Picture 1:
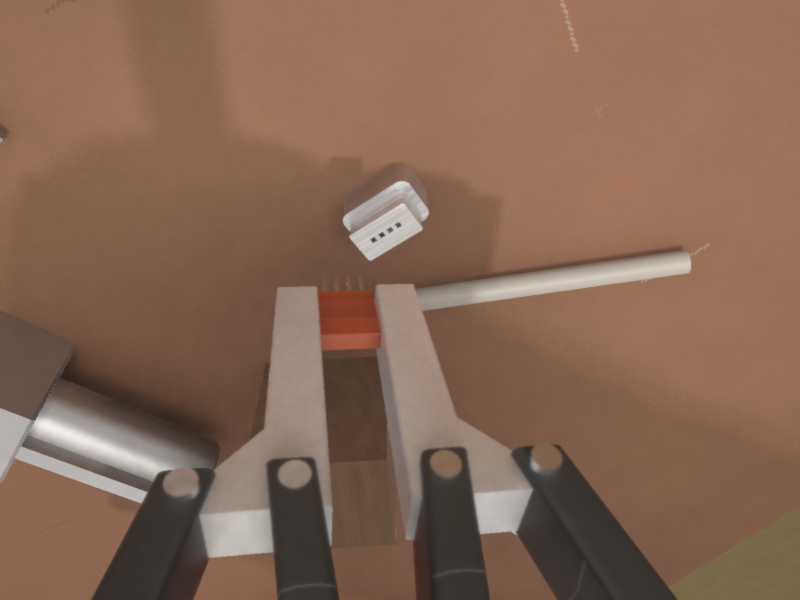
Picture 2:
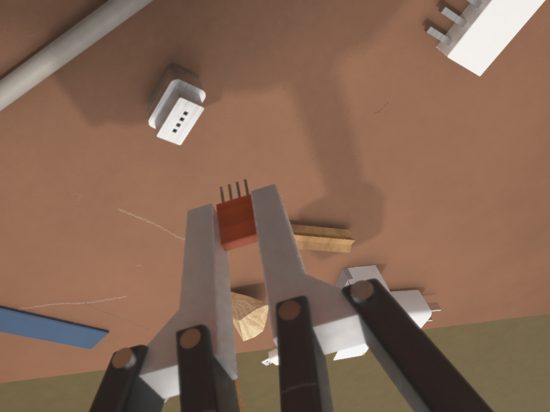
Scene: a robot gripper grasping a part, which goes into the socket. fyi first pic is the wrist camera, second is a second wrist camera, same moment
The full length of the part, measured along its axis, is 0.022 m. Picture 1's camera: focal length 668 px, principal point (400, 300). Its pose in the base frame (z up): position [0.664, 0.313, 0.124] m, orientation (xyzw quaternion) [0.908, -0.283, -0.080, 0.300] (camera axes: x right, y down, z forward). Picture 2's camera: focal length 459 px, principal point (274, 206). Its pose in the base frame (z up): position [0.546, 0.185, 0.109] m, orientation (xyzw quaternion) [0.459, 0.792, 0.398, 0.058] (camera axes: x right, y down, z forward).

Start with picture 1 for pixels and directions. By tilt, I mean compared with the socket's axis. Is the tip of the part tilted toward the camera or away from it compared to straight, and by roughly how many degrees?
Away from the camera, 3°
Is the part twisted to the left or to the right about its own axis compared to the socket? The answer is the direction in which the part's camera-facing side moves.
Right
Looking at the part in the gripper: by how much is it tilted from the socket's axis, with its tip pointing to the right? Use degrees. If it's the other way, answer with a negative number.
-7
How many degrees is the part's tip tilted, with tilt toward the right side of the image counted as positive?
-7°
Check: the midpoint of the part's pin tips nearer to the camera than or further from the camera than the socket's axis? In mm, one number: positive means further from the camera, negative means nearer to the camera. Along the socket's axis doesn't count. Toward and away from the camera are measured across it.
-6.6
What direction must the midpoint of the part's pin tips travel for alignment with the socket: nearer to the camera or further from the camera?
Further
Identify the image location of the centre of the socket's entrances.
(385, 232)
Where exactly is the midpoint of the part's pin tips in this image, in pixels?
(341, 278)
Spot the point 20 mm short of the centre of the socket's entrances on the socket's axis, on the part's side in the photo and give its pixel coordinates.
(386, 277)
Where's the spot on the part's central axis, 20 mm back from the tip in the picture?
(349, 335)
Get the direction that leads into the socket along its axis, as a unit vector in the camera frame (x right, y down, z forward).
[-0.02, -0.59, 0.81]
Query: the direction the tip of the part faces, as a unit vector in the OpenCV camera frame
[-0.15, -0.55, 0.82]
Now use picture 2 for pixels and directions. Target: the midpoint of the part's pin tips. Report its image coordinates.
(233, 183)
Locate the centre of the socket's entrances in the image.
(180, 122)
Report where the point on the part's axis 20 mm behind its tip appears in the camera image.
(241, 236)
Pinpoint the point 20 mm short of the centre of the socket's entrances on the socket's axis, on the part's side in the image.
(188, 158)
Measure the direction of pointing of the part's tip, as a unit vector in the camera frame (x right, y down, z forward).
[-0.17, -0.75, 0.64]
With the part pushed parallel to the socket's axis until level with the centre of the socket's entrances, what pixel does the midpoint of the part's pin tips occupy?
(214, 125)
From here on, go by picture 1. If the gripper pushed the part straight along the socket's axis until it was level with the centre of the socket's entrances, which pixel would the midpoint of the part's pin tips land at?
(347, 208)
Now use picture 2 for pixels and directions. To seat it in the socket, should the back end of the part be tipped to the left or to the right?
right
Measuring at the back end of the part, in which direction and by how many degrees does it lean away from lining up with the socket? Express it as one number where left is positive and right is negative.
+6°
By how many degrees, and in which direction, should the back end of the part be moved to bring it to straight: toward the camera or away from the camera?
4°, toward the camera
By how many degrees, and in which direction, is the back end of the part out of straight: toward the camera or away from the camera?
4°, away from the camera
